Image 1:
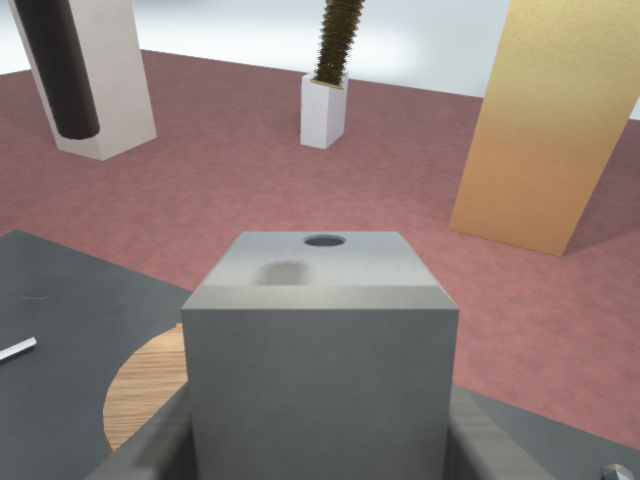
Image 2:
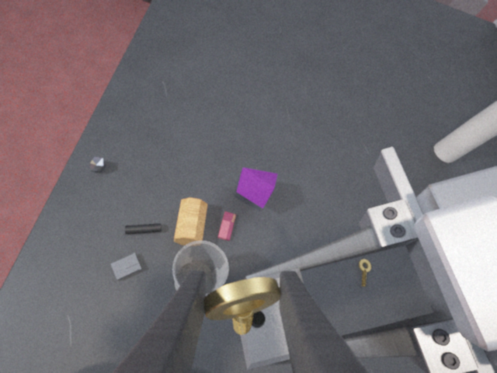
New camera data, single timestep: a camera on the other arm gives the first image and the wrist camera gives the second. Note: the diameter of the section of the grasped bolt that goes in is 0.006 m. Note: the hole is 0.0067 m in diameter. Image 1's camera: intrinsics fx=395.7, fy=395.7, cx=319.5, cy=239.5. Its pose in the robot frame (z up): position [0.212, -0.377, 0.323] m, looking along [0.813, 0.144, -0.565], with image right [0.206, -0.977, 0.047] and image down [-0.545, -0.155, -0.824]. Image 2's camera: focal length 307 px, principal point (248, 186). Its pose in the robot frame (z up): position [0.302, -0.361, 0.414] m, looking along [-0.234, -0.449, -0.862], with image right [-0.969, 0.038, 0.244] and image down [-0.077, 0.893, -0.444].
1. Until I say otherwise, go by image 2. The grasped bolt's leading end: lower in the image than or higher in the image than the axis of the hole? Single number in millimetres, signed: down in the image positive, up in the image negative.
1

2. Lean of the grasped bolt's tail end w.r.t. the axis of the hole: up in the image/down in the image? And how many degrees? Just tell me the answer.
Up, 14°

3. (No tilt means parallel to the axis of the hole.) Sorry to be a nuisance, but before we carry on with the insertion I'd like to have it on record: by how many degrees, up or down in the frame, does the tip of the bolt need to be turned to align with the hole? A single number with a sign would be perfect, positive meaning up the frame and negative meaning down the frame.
+14°

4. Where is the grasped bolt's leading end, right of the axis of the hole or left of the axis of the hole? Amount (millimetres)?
Left, 4 mm

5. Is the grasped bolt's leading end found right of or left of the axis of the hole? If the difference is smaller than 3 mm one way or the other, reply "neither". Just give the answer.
Left
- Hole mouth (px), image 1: (324, 240)
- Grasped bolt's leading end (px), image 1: (326, 85)
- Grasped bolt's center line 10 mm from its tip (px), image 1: (342, 16)
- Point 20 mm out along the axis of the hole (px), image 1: (324, 114)
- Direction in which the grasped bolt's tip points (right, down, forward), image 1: [-0.22, 0.89, 0.39]
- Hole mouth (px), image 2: (257, 319)
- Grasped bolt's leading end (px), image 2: (242, 325)
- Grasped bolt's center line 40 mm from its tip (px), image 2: (242, 289)
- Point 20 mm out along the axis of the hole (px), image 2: (255, 322)
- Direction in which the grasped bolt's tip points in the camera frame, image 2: [-0.02, 0.57, 0.82]
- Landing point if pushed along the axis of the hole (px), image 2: (247, 320)
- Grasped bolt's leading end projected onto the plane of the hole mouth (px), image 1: (326, 234)

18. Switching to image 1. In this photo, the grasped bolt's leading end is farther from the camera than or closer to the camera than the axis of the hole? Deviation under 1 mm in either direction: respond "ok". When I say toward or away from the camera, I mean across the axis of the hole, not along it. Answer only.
Farther

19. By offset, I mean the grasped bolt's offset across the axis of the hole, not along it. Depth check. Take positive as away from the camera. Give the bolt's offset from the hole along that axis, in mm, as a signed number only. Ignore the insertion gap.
+4
